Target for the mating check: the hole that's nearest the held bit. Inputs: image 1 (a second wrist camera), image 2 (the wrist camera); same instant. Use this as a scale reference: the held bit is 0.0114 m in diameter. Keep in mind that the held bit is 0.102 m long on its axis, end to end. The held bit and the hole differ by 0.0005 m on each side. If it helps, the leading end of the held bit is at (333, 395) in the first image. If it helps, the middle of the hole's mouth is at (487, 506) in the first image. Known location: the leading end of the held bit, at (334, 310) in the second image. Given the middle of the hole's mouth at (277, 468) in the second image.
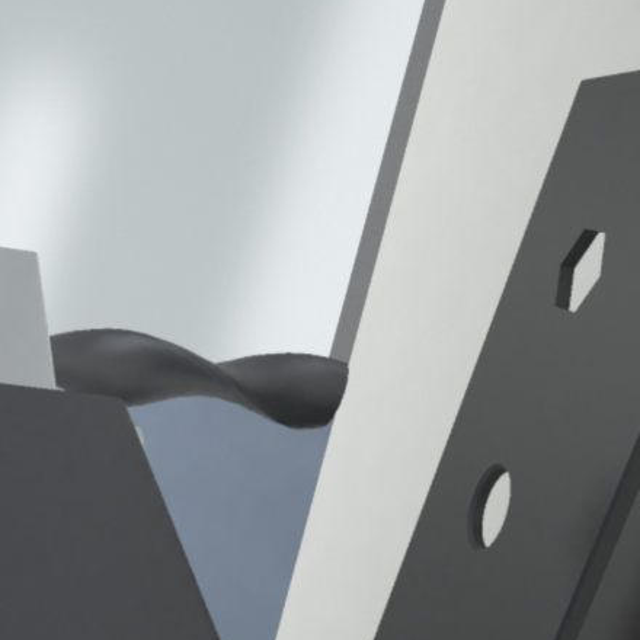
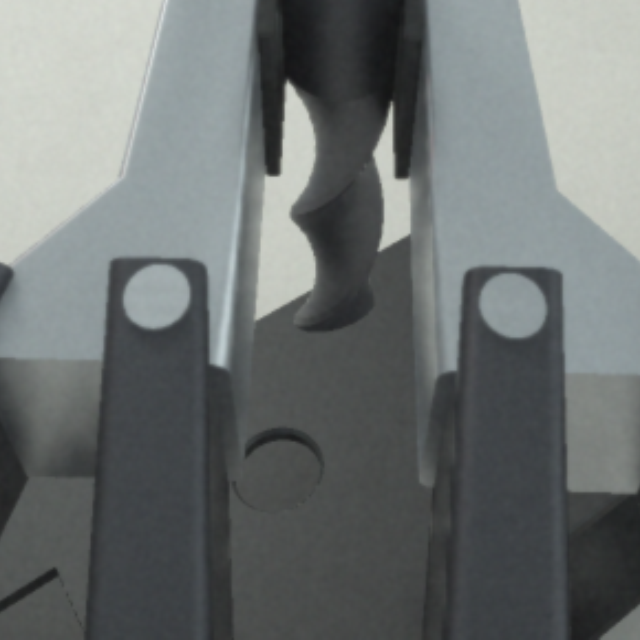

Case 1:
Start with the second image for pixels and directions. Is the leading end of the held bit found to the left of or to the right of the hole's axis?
Right
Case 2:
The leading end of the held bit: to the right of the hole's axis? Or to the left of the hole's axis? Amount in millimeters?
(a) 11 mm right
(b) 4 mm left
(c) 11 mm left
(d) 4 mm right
a
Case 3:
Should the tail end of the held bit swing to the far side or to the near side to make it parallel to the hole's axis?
Far side
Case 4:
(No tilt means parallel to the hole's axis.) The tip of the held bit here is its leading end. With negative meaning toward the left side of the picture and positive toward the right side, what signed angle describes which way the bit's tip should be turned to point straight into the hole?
+3°
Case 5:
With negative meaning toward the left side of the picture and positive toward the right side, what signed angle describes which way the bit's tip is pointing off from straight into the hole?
-3°
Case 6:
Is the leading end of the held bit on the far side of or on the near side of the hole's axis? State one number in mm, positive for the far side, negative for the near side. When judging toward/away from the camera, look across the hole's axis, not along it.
1
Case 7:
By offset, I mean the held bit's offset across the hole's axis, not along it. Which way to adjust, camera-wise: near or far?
Near.
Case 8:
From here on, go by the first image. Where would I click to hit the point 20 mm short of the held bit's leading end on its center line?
(205, 379)
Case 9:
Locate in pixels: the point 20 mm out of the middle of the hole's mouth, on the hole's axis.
(351, 465)
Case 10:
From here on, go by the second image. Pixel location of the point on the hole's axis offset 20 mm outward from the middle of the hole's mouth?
(259, 367)
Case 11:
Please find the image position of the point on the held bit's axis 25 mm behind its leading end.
(336, 216)
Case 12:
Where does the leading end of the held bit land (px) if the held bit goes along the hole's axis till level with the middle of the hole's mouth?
(353, 448)
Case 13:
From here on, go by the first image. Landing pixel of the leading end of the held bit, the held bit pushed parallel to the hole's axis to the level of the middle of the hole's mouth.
(522, 449)
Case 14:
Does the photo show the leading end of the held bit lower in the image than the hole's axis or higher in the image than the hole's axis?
Higher
